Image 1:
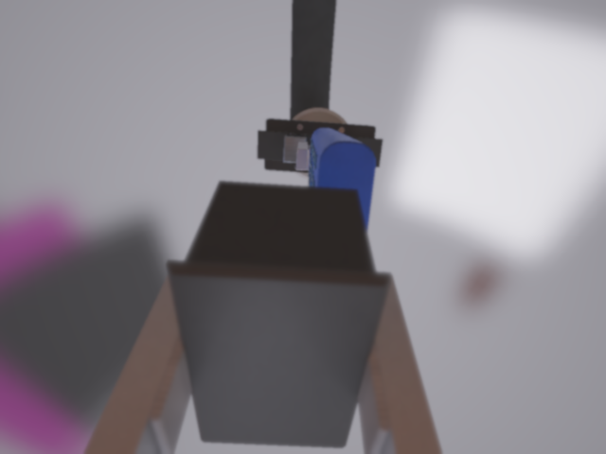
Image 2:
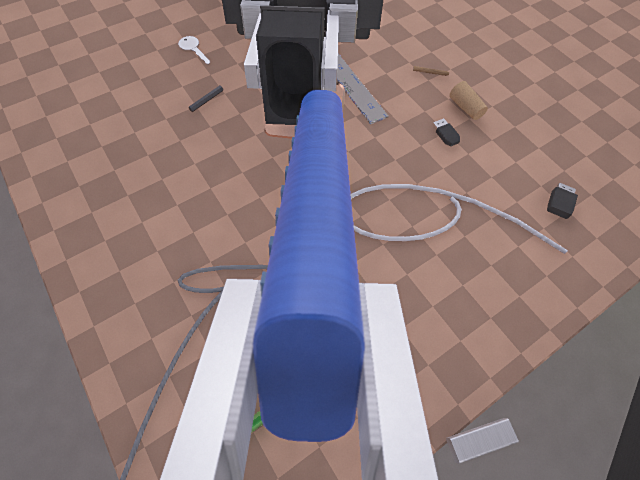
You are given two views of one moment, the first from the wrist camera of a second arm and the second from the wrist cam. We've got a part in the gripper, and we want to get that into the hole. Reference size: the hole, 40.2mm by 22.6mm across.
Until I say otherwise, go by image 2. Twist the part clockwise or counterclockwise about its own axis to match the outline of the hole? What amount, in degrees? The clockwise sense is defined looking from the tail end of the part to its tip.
0°
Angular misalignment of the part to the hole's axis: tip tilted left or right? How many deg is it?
Right, 1°
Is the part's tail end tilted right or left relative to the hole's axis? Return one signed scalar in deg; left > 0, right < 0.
1
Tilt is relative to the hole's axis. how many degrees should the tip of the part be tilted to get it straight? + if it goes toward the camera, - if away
+17°
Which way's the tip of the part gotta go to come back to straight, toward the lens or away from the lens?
Toward
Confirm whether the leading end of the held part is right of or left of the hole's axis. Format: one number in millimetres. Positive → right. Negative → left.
16.7
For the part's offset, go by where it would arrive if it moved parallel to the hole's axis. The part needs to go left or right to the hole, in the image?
Left
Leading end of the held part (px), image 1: [344, 199]
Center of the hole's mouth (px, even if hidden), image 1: [284, 270]
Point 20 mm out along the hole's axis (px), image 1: [288, 223]
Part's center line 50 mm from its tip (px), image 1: [332, 174]
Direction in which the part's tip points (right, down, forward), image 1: [0.00, 0.30, -0.95]
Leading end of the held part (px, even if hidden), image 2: [321, 131]
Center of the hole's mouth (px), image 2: [289, 85]
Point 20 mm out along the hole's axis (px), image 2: [285, 109]
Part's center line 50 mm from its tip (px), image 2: [318, 181]
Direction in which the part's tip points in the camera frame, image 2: [0.02, -0.58, 0.82]
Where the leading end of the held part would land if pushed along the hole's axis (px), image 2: [323, 90]
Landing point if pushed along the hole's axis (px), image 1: [355, 267]
